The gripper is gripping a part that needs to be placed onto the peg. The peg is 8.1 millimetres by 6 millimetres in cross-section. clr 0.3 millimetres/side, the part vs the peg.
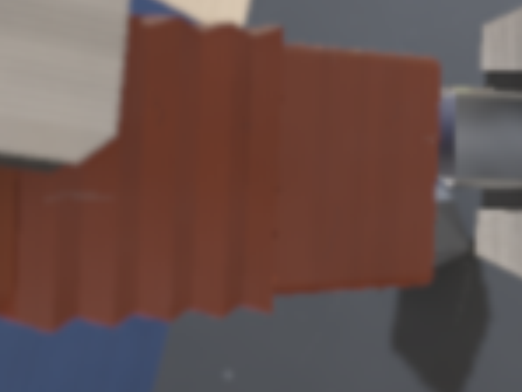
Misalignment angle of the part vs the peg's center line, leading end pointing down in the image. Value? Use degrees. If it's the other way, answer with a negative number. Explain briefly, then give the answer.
Leading end at [373, 166]
20 mm back along its center line: [151, 164]
If it were straight, that would be at [151, 164]
The difference has a component of 0.0 px down in the image
At about 14.79 px/mm, that's 0.0 / 14.79 = 0.0 mm
Its rear end leans asin(0.0 / 20) = 0° that way
So: 0
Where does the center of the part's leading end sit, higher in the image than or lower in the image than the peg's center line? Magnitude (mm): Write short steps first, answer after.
Leading end at [373, 166], peg at [420, 137]
Gap along the axis ≈ 4.9 mm
Pushed straight on, it lands at [419, 167]
Its miss has a component of 30.3 px down in the image
Scale that way ≈ 12.33 px/mm
Offset = 30.3 / 12.33 = 2.5 mm
So: 2.5 mm lower
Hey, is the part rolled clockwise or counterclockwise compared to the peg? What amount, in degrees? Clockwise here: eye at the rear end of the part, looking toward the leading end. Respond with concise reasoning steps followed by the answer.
Across its leading end, its midline runs from [369, 275] to [378, 57]
Matched to the peg, that would run from [372, 275] to [374, 58]
So it's rolled about 3° clockwise
So: 3° clockwise
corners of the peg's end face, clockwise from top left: [403, 99], [438, 97], [438, 176], [402, 175]
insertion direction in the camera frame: [0.72, 0.00, 0.70]
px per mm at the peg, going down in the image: 12.3
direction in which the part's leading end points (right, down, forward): [0.72, 0.00, 0.70]
